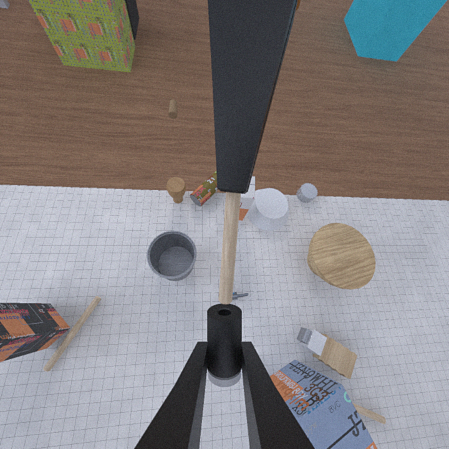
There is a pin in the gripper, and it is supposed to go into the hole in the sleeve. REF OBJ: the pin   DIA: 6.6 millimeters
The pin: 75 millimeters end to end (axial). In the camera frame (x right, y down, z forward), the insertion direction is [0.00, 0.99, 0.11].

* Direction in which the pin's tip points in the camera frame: [-0.07, 0.98, 0.16]
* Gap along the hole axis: 10 mm
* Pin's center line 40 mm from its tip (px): (231, 220)
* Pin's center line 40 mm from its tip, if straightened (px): (225, 219)
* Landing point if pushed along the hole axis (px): (225, 321)

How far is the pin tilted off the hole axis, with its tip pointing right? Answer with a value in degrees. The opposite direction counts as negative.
-4

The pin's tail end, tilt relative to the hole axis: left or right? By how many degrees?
Right, 4°

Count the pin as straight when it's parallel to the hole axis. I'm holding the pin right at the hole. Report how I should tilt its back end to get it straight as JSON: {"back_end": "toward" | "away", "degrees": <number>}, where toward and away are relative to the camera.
{"back_end": "away", "degrees": 3}

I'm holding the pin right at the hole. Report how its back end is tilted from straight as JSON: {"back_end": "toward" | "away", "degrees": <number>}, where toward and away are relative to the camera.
{"back_end": "toward", "degrees": 3}
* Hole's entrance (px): (224, 311)
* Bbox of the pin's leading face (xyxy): [220, 299, 230, 304]

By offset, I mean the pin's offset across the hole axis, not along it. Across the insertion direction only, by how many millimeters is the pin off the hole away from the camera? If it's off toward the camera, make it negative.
-9 mm

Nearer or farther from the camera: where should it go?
farther
